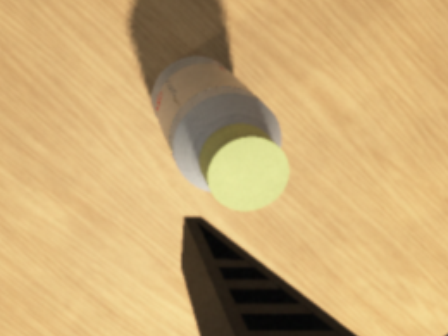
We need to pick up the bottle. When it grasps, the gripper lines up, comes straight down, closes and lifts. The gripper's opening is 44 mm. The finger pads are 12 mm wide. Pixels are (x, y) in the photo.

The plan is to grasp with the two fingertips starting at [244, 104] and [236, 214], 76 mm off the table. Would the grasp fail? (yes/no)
no
